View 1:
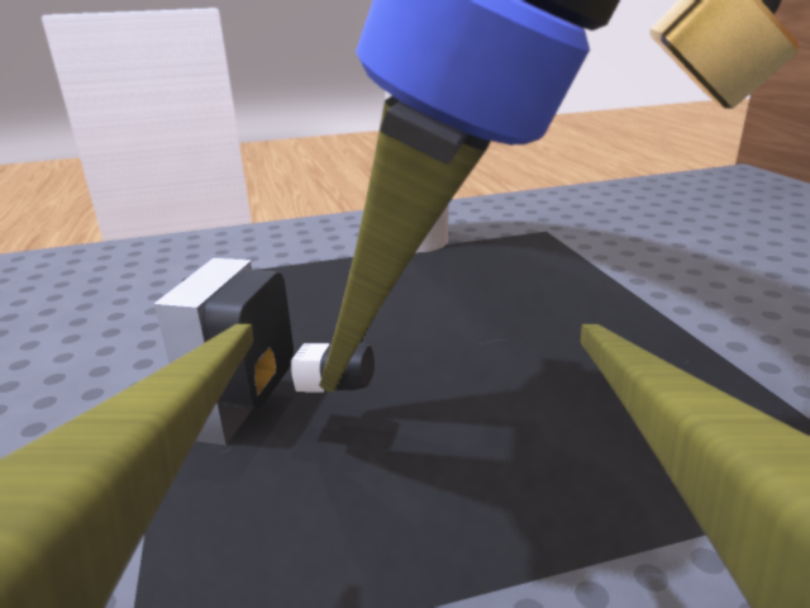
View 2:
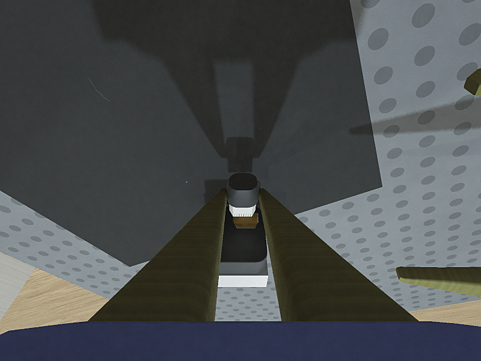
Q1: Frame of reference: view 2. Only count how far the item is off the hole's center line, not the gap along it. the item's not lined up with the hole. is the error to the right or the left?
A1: to the left

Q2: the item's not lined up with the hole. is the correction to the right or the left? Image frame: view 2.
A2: to the right

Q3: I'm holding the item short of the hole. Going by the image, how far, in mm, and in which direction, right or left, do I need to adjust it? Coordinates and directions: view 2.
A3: 3.0 mm, right

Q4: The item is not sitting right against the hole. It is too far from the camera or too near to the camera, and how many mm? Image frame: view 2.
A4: Too near to the camera, by 1.9 mm.

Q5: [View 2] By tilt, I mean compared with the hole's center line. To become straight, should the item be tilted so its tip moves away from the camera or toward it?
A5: It should be tilted so its tip moves toward the camera.

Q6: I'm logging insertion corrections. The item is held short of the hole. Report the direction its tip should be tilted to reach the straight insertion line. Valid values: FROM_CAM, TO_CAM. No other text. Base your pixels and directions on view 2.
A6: TO_CAM

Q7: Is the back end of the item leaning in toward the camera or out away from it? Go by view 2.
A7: toward
